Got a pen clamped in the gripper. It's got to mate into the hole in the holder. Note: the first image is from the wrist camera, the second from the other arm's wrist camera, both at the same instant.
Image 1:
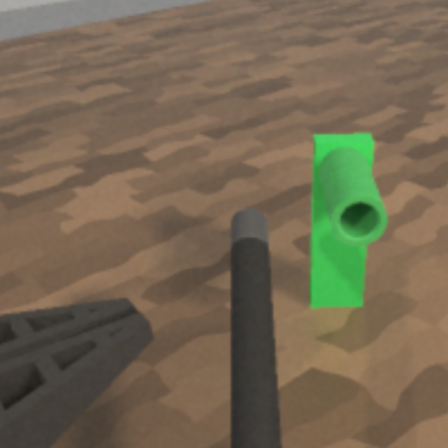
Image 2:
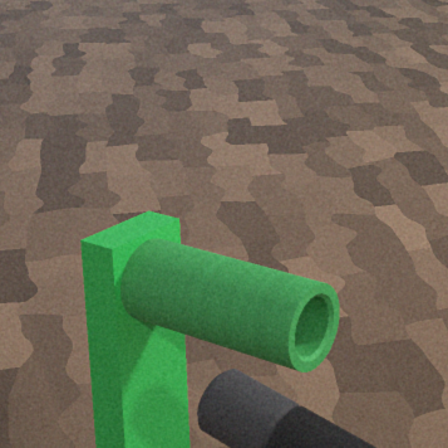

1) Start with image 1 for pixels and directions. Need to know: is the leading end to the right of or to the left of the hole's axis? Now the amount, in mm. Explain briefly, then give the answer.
Leading end at [249, 221], hole at [358, 221]
Gap along the axis ≈ 3.0 mm
Pushed straight in, it lands at [248, 216]
Its miss has a component of 107.9 px left
Scale that way ≈ 3.58 px/mm
Offset = 107.9 / 3.58 = 30.1 mm
Answer: Left, 30.1 mm
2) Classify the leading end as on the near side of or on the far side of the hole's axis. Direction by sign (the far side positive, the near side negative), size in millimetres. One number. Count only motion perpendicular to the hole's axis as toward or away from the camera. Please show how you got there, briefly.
Image 1: leading end at [249, 221], hole at [358, 221]
Image 2: leading end at [214, 397], hole at [314, 327]
Let g be the gap along the axis, d the offset away from image 1's camera, and s the offset to the right in image 1
s ≈ -30.1 mm
In image 1 it looks -9.0 mm out along the axis: 0.46 g + 0.88 d + 0.14 s = -9.0
In image 2 it looks -11.5 mm out along the axis: 0.86 g + 0.33 d + 0.39 s = -11.5
Solving: g = 3.0 mm, d = -7.0 mm
Answer: -7.0
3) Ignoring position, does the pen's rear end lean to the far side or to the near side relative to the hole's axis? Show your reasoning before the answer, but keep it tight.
If it were straight, the pen would be seen about 26° from end-on
It's seen about 38° from end-on
Its rear end leans 38 - 26 = 12° to the far side, so its leading end points to the near side
Answer: Far side
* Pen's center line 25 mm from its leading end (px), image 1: [251, 282]
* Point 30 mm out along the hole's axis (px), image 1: [375, 275]
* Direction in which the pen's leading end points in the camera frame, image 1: [-0.02, -0.67, 0.75]
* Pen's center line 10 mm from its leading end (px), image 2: [268, 428]
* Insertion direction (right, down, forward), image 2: [-0.84, -0.16, 0.52]
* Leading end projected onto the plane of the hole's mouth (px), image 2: [199, 391]
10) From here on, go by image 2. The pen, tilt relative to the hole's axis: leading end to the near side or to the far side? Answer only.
Near side
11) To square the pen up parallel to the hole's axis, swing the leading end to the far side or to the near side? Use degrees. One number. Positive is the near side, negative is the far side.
-7
